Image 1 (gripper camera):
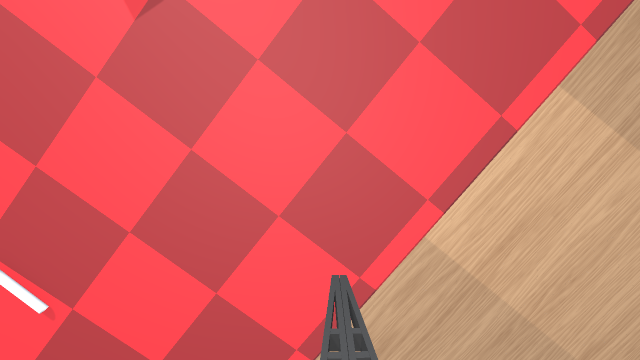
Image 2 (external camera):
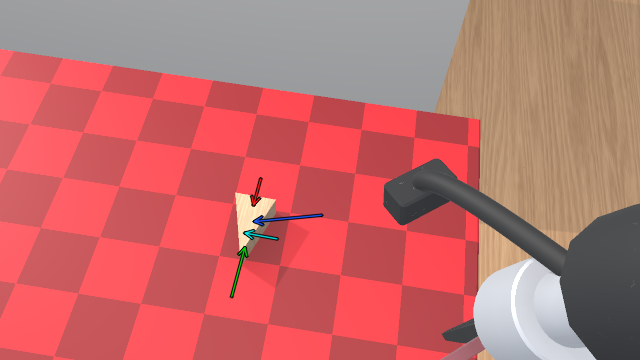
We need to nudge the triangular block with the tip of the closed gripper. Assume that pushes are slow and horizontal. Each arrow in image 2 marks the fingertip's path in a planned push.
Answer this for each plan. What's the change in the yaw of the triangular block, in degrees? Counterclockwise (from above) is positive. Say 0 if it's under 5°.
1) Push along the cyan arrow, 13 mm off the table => -28
